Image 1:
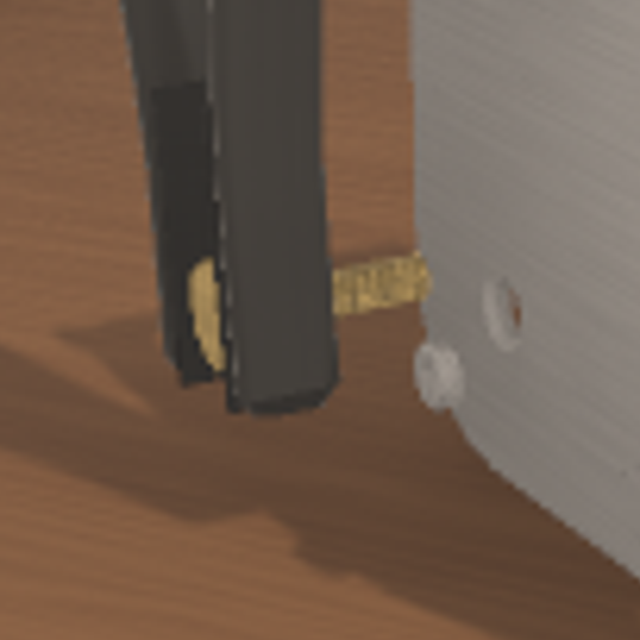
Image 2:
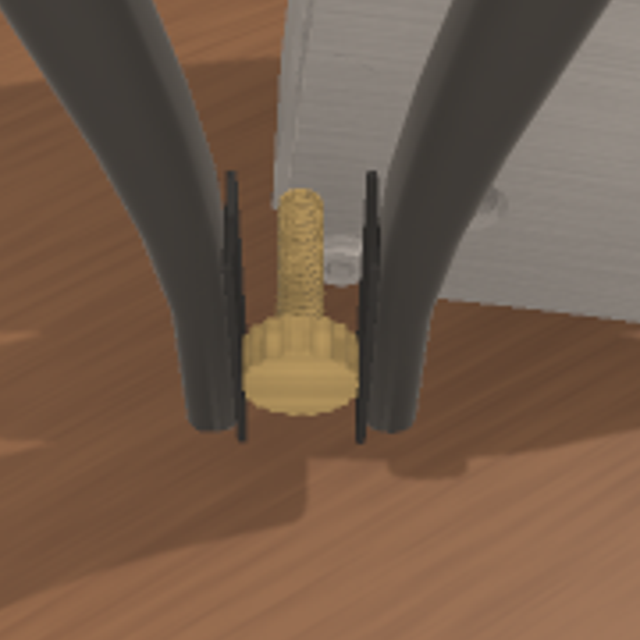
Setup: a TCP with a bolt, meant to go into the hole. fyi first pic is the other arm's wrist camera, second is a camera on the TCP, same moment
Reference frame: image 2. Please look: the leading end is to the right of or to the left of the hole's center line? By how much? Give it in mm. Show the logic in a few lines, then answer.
Leading end at [300, 201], hole at [470, 206]
Gap along the axis ≈ 0.2 mm
Pushed straight in, it lands at [300, 200]
Its miss has a component of 170.4 px left
Scale that way ≈ 11.58 px/mm
Offset = 170.4 / 11.58 = 14.7 mm
=> left, 14.7 mm

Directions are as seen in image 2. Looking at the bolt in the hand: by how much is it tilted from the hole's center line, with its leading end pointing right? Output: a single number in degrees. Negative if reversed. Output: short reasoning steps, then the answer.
Leading end at [300, 201]
10 mm back along its center line: [300, 294]
If it were straight, that would be at [296, 293]
The difference has a component of 3.7 px right
At about 12.09 px/mm, that's 3.7 / 12.09 = 0.3 mm
Its back end leans asin(0.3 / 10) = 2° that way, so its leading end points left
=> -2

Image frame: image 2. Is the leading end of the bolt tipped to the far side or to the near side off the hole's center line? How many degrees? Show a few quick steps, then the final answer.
If it were straight, the bolt would be seen about 50° from end-on
It's seen about 51° from end-on
Its back end leans 51 - 50 = 1° to the far side, so its leading end points to the near side
=> near side, 1 degree

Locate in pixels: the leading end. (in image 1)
[420, 276]

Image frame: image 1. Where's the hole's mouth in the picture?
[501, 310]

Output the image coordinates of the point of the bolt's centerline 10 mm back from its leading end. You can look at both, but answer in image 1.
[313, 297]

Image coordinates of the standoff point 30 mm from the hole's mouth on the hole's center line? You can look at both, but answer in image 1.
[151, 375]

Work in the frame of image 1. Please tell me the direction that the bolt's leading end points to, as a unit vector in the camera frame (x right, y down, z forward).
[0.90, -0.19, 0.39]

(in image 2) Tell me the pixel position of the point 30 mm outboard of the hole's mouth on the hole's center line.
[480, 511]

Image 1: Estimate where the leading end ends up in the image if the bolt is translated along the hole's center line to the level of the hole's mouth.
[422, 275]

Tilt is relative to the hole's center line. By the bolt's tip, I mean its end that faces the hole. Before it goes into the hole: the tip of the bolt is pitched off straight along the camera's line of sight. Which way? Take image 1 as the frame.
Away from the lens

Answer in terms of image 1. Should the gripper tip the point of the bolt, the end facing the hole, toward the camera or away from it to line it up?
Toward the camera
